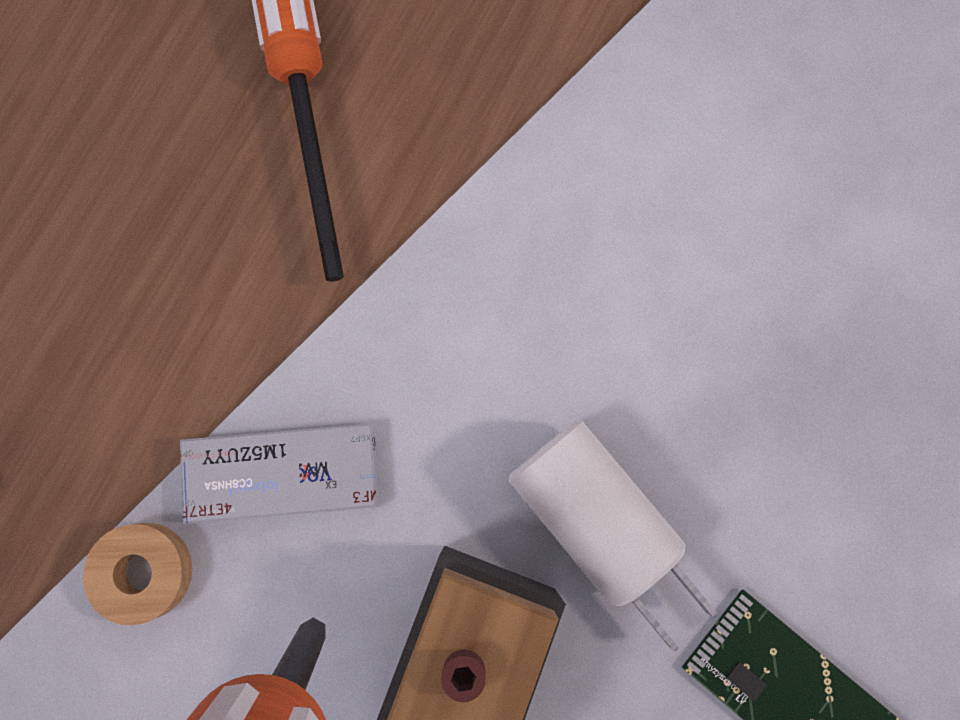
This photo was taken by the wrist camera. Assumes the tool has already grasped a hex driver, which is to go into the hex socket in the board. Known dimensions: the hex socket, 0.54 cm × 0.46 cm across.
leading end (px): (313, 631)
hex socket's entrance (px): (463, 679)
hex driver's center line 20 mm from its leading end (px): (300, 657)
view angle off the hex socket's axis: 12°
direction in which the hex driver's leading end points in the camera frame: [-0.10, 0.11, 0.99]

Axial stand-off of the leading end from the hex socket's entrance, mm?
Hard to tell from nearly end-on: about 16 to 36 mm. A side view would help.
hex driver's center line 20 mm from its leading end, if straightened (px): (287, 654)
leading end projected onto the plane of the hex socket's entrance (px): (339, 607)

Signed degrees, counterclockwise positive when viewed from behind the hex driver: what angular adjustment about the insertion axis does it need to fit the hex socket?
-21

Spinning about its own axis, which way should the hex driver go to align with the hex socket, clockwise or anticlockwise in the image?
It should go clockwise.

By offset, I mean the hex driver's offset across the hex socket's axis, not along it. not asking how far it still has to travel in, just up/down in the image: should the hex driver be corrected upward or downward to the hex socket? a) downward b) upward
a

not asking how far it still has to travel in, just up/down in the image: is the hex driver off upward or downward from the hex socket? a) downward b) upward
b

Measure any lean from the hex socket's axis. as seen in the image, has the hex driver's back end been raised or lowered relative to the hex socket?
it's been lowered.

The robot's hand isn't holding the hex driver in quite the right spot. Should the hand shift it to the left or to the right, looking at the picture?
It should shift it to the right.
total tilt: 6°
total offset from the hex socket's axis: 29 mm
